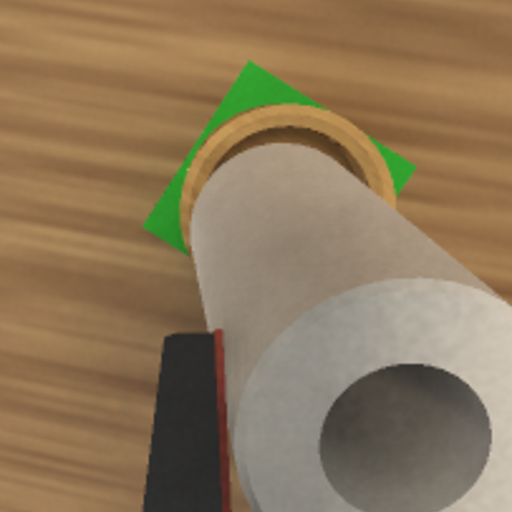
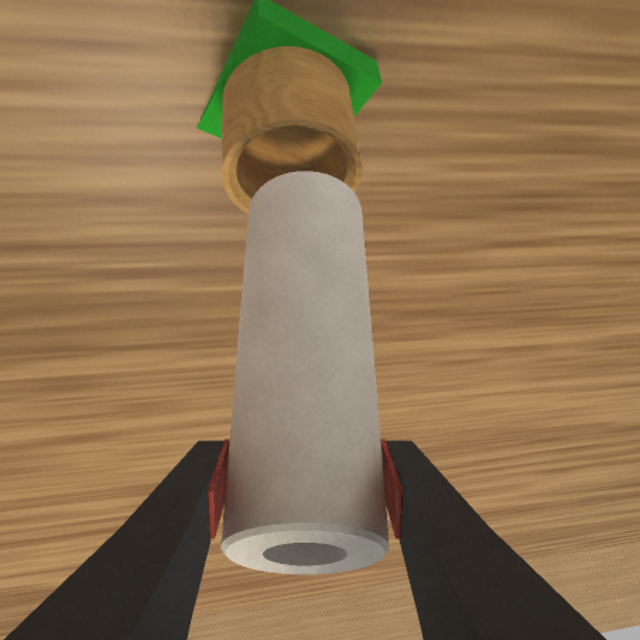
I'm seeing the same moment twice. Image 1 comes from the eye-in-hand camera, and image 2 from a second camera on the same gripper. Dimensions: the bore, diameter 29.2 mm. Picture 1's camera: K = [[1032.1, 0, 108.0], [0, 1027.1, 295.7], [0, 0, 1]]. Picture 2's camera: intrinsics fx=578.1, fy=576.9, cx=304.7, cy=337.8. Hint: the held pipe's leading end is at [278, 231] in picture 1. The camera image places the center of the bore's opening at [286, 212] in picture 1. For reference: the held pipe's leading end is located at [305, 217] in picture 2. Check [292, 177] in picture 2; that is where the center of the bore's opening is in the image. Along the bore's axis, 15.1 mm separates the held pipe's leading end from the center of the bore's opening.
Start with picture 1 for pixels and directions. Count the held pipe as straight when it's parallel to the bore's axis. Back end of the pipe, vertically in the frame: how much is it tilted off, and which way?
5°, down
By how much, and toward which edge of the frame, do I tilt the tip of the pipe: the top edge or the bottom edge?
5° toward the bottom edge
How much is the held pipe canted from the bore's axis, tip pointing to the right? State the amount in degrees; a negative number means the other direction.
-4
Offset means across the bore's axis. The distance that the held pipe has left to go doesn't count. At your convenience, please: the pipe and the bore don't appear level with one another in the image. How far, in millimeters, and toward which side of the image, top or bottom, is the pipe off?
Toward the bottom, 1.4 mm
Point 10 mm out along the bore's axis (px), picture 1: [290, 218]
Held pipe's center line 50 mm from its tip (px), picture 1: [337, 329]
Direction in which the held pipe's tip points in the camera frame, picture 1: [0.03, -0.28, 0.96]
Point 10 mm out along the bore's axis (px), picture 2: [294, 205]
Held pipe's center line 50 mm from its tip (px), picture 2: [305, 394]
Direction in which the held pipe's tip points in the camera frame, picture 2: [0.00, -0.81, 0.58]
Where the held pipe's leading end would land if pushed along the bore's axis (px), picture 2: [301, 172]
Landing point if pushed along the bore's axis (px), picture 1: [273, 220]
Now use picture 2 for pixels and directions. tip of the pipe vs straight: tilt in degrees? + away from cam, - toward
+6°
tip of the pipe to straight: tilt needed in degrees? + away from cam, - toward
-6°
